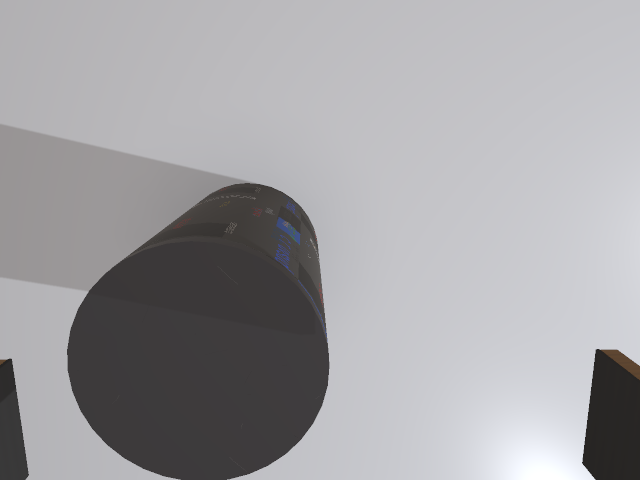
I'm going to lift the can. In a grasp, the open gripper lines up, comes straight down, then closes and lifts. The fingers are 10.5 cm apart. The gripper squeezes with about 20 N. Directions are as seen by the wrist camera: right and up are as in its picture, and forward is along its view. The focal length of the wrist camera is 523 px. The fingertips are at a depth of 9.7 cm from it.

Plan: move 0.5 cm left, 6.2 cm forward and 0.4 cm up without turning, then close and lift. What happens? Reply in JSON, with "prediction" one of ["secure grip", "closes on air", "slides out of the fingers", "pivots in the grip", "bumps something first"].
{"prediction": "bumps something first"}
